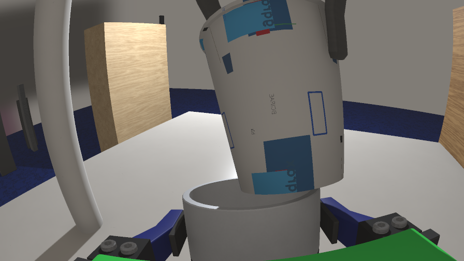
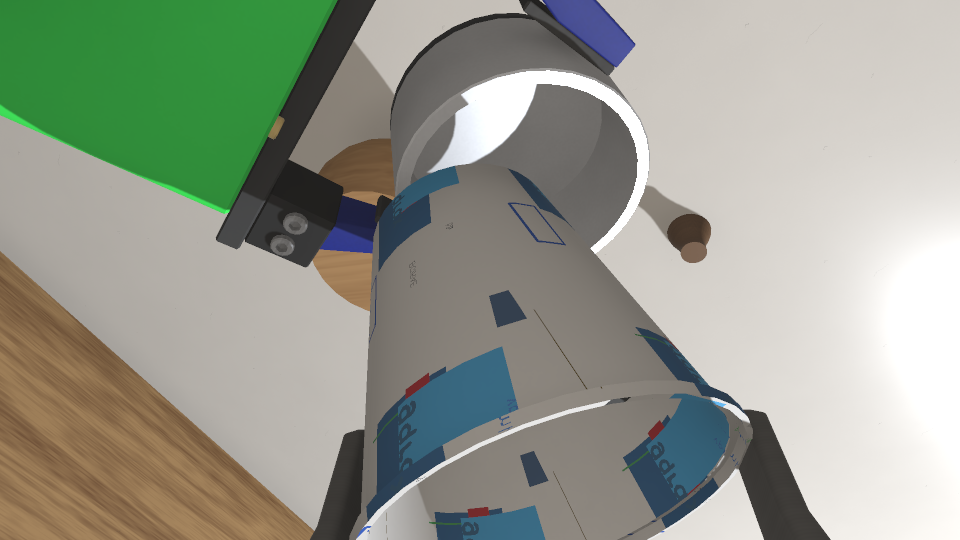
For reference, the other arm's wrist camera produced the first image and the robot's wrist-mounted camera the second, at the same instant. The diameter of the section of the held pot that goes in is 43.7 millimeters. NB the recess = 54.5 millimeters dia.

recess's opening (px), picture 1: (250, 188)
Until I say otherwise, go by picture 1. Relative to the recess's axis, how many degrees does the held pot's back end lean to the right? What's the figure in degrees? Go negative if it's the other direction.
-3
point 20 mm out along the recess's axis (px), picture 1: (247, 143)
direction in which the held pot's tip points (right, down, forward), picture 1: [0.12, 0.99, -0.11]
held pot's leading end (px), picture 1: (292, 182)
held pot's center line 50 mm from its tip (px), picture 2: (527, 419)
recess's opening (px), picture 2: (525, 193)
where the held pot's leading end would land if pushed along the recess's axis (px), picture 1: (292, 187)
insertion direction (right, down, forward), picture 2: [-0.17, -0.68, 0.72]
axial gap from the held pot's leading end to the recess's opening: 2.1 mm
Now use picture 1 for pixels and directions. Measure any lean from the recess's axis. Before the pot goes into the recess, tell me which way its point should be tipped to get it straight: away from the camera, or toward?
Away
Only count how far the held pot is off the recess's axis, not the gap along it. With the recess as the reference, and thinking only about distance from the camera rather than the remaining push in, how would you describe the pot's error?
Closer to the camera than the target
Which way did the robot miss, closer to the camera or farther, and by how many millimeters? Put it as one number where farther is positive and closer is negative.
-3.9 mm
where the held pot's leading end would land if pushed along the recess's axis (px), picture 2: (463, 234)
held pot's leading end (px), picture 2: (464, 240)
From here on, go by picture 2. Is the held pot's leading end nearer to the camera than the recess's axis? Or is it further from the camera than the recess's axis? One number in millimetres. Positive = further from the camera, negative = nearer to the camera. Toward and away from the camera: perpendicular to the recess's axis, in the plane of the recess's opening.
7.1
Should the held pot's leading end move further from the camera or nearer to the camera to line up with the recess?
nearer
